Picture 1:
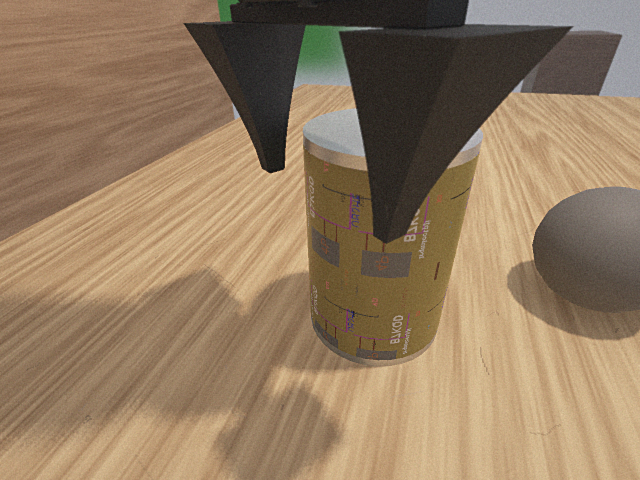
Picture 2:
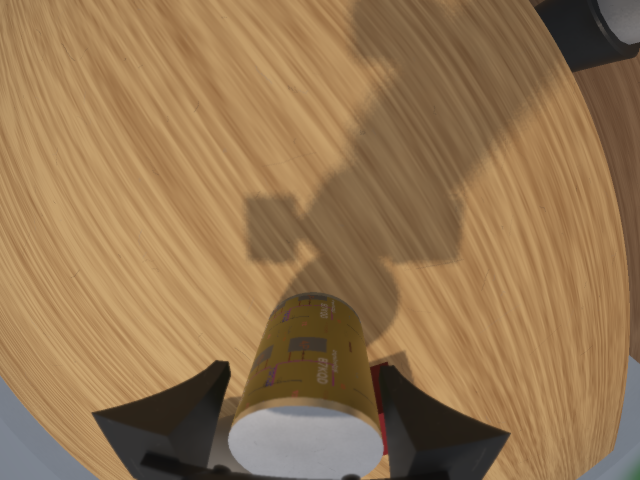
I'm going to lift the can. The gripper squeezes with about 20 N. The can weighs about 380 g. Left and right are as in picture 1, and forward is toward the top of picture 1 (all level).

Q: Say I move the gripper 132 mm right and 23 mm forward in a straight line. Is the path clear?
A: No
